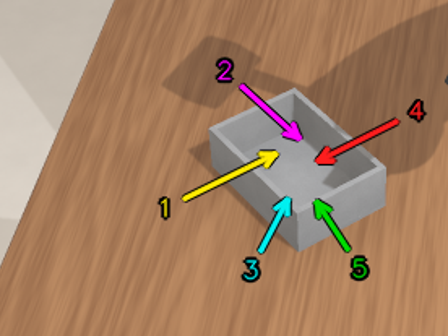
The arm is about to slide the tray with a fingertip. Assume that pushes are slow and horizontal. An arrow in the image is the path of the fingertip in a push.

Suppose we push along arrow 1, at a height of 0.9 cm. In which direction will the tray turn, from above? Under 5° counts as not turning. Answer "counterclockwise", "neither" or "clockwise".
clockwise
